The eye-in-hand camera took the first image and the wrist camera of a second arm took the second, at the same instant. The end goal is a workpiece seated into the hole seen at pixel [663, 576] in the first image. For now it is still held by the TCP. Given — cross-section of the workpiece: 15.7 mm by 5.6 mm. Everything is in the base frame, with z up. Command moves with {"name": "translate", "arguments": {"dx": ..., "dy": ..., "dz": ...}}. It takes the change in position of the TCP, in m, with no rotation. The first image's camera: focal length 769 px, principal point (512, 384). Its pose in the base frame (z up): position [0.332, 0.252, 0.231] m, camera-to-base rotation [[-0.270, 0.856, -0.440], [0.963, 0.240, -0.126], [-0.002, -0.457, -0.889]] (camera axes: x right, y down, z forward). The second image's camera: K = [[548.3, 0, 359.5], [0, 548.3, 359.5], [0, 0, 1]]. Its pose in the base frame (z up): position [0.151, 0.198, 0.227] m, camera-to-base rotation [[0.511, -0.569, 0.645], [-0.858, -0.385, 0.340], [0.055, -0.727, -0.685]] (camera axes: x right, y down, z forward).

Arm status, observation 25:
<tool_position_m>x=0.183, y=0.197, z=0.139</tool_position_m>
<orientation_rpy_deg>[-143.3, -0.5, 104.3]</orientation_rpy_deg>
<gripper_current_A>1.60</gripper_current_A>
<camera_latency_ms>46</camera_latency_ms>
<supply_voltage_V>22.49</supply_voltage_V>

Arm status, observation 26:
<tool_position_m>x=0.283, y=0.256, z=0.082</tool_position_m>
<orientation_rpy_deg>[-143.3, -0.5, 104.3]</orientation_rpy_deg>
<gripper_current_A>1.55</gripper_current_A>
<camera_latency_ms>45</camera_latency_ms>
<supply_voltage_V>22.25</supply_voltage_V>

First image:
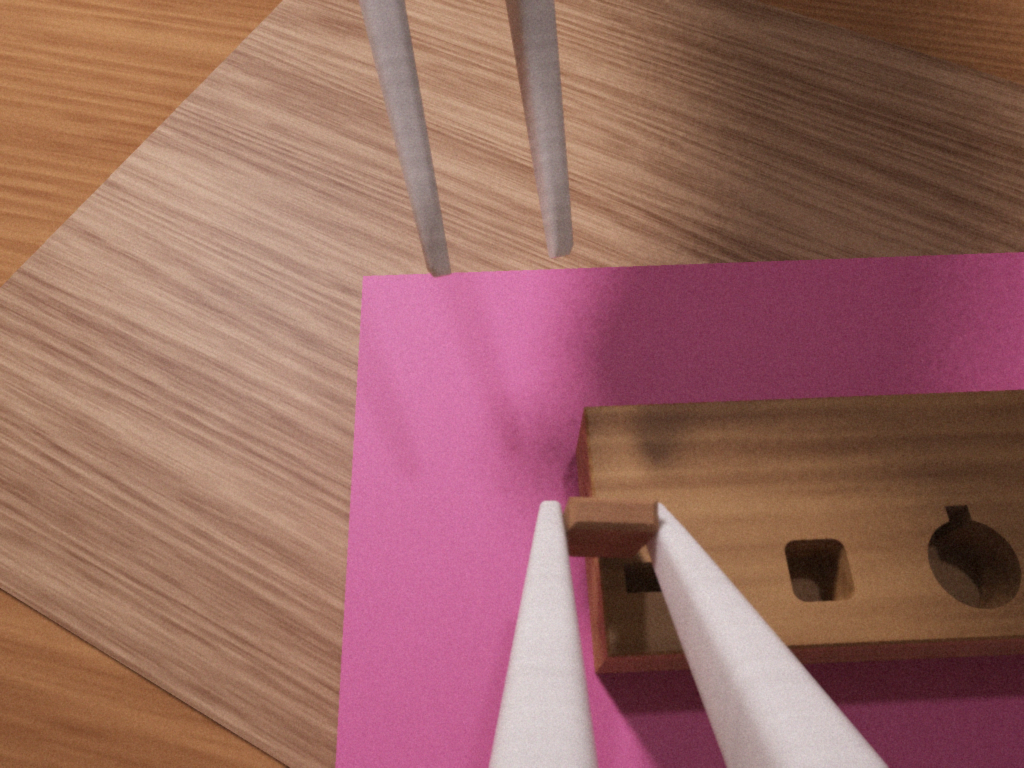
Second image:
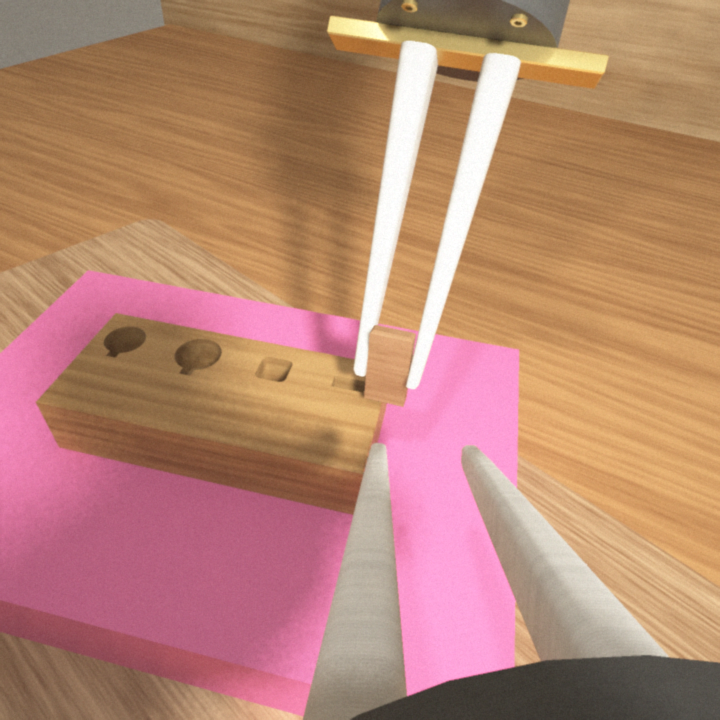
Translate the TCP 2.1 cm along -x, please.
{"name": "translate", "arguments": {"dx": -0.021, "dy": 0.000, "dz": 0.000}}

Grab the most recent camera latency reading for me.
45 ms
